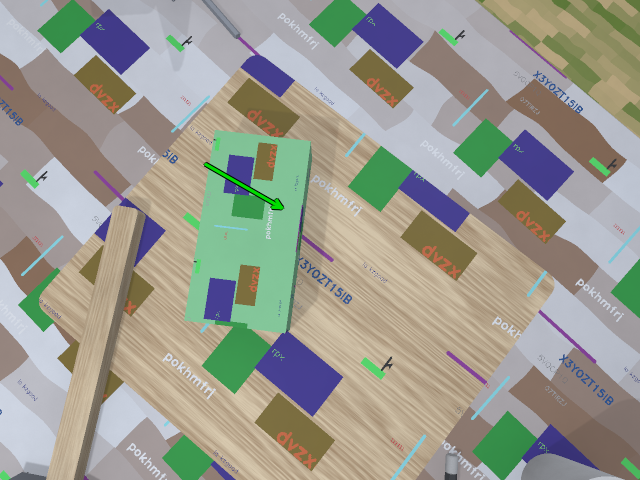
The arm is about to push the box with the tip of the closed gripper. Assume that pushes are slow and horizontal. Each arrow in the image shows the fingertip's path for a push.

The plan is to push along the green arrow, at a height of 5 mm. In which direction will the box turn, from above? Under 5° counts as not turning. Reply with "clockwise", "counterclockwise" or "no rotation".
clockwise

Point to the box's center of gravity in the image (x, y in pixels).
(253, 233)
